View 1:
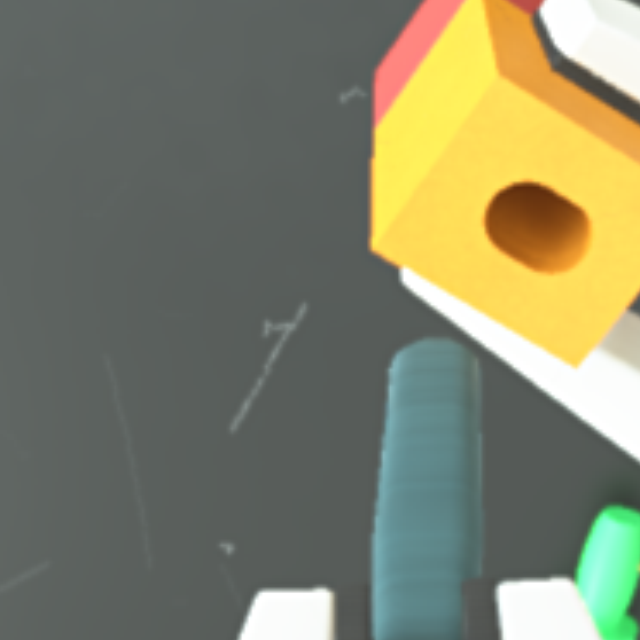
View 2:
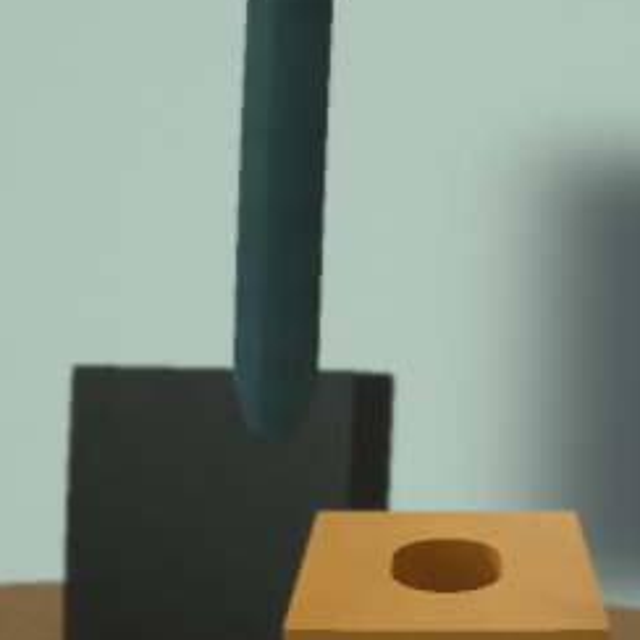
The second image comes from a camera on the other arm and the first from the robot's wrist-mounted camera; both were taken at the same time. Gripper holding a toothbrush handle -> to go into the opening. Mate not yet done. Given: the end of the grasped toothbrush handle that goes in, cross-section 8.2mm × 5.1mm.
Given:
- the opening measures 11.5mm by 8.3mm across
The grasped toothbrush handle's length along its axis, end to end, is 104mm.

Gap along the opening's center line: 9 mm
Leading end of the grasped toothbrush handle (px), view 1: [435, 353]

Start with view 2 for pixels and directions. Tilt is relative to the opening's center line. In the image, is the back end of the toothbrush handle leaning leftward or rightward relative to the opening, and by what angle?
Rightward, 3°

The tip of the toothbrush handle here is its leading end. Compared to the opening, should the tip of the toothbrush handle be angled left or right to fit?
Right.

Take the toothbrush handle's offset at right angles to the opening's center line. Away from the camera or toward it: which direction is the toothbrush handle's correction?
Toward the camera.

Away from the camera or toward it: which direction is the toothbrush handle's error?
Away from the camera.

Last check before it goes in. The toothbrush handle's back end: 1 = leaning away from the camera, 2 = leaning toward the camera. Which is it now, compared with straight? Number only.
1

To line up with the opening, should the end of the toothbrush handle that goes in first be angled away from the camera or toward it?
away
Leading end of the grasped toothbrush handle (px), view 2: [273, 431]

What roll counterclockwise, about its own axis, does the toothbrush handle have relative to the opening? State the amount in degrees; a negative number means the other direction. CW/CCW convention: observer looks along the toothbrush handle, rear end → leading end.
+36
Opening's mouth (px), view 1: [538, 228]
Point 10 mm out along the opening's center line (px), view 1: [547, 268]

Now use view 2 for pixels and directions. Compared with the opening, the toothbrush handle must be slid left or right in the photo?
Right
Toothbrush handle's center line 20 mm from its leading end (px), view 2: [281, 170]
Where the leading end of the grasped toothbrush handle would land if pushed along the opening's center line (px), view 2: [277, 546]
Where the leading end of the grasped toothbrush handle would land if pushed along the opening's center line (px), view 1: [433, 311]
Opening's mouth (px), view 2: [446, 564]
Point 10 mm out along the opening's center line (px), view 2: [446, 437]
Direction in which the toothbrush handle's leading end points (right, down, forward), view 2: [-0.04, 1.00, 0.09]
